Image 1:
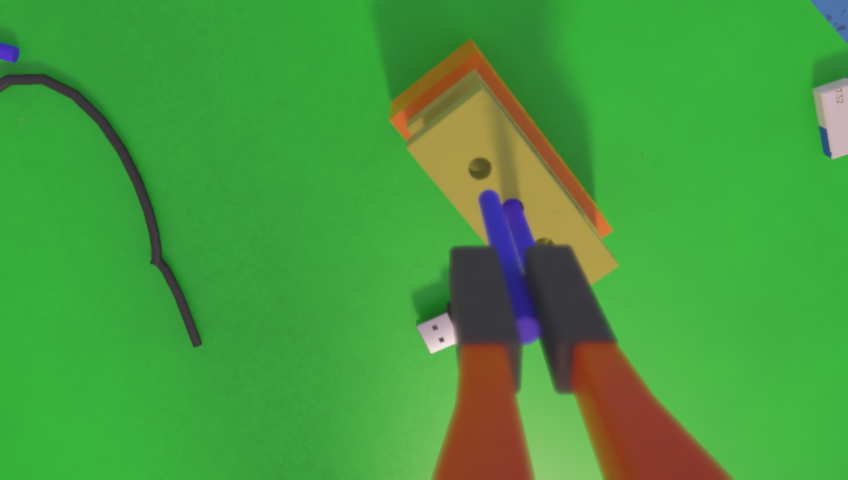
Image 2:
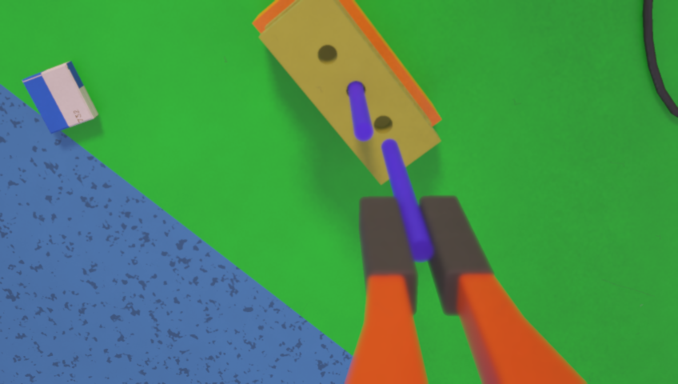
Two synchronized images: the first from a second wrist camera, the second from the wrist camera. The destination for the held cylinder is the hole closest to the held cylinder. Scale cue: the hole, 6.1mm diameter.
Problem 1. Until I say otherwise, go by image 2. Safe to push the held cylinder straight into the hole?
Yes. It's lined up and straight, so push it straight in.

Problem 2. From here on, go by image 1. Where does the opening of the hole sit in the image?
(480, 168)

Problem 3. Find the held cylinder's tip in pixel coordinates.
(488, 199)

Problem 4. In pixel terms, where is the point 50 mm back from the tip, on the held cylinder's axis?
(514, 291)

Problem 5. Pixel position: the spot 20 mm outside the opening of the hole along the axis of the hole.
(487, 193)

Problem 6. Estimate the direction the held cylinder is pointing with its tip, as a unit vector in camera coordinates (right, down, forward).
[-0.01, -0.37, 0.93]

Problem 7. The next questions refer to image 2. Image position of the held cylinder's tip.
(389, 146)

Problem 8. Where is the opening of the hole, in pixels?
(383, 124)

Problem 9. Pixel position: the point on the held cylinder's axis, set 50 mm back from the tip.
(411, 219)

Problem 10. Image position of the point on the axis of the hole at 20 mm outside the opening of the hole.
(388, 143)

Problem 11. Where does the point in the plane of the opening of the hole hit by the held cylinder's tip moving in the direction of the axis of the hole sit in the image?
(382, 124)

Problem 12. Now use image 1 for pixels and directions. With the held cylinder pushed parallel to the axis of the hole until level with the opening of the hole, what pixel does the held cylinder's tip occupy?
(480, 169)

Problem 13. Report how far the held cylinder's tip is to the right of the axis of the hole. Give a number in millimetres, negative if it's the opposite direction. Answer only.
0
